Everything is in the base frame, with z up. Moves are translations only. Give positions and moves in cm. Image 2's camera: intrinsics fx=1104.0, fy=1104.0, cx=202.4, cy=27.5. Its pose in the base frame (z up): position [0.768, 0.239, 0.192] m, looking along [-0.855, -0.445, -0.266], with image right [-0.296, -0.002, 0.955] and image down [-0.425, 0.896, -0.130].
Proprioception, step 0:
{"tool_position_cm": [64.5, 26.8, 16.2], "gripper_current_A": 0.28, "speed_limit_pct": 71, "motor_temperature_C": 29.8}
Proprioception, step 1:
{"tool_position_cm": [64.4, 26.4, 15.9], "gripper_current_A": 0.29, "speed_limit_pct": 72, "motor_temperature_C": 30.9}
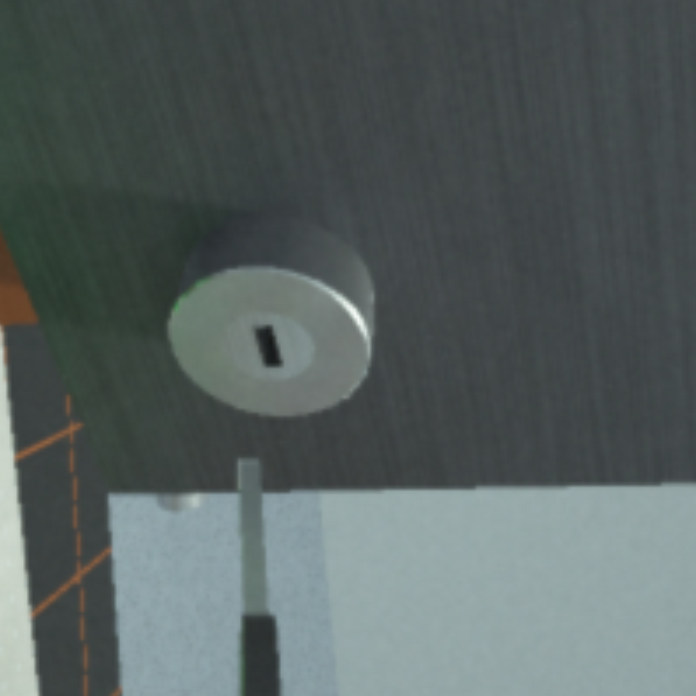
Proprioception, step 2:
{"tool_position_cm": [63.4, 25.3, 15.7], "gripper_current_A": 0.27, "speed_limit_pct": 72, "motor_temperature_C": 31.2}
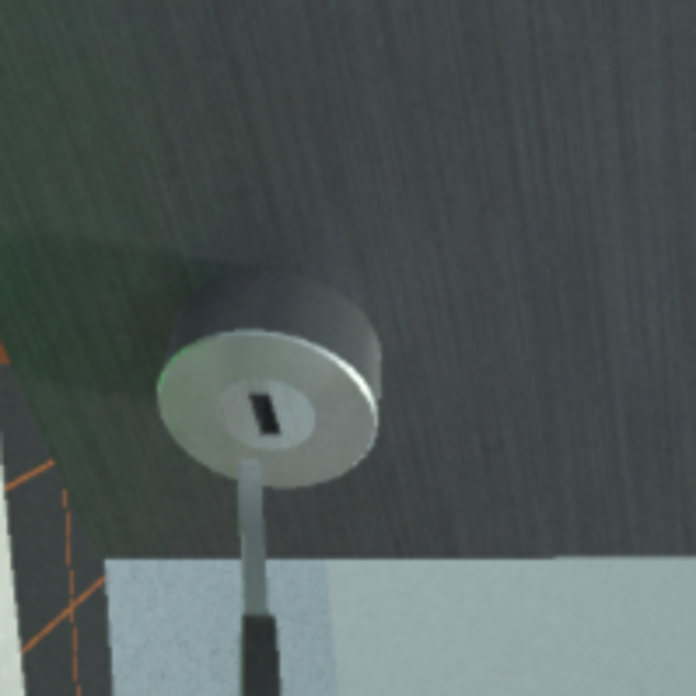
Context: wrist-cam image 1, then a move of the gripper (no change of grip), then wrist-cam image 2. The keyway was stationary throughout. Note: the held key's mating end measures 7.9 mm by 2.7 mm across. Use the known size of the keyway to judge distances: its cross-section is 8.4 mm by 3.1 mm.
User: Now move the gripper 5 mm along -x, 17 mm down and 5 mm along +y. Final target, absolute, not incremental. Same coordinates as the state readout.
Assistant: [62.9, 25.8, 14.0]

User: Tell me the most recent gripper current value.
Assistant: 0.27 A
